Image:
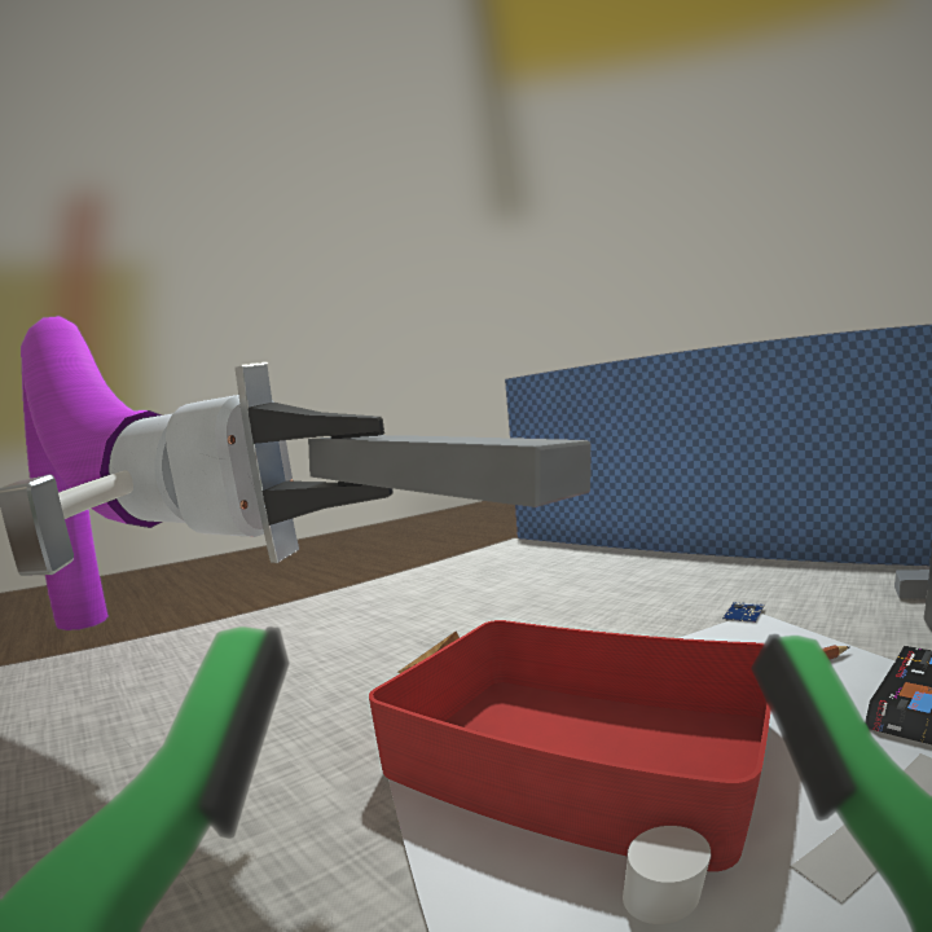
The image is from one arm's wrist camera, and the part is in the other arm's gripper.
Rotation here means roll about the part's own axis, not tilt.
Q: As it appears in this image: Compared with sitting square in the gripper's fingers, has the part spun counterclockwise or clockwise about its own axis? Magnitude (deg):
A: Clockwise, 8°
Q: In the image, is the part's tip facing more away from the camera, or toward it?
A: Toward
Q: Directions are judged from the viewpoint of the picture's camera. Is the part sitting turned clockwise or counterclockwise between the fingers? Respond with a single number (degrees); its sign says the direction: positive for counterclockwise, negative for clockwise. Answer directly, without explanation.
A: -8
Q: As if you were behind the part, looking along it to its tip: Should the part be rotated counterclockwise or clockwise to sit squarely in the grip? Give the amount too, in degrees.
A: Clockwise, 8°
